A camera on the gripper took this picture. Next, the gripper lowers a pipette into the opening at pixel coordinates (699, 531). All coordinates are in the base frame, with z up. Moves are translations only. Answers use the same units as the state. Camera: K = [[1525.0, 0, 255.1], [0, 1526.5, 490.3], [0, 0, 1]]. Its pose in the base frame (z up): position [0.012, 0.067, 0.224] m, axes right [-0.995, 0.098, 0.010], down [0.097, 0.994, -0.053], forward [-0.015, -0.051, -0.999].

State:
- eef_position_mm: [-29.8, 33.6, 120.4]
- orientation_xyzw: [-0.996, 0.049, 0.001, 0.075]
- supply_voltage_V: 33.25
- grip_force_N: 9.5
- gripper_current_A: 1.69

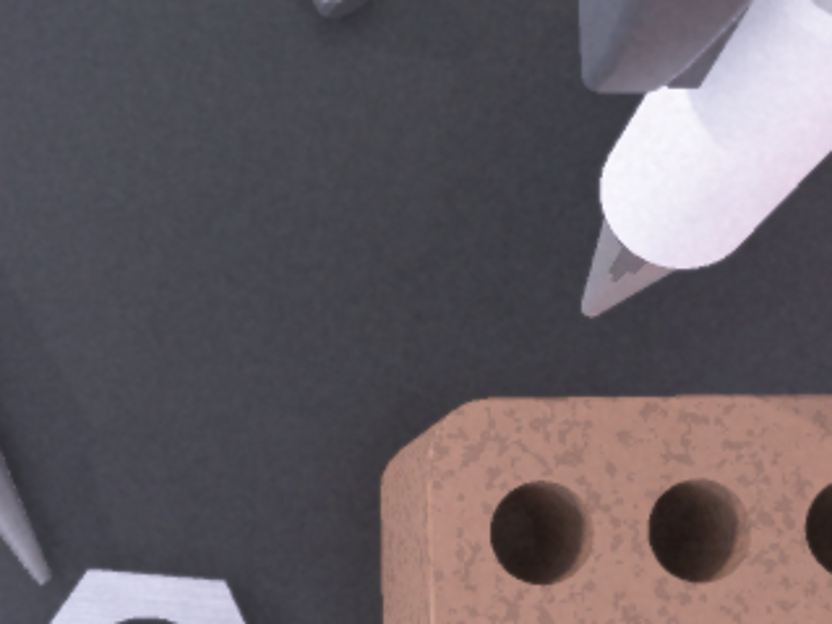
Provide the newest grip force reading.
9.5 N

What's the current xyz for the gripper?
[-29.8, 33.6, 120.4]

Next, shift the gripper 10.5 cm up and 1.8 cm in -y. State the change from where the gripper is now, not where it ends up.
[0.0, -18.0, 105.0]
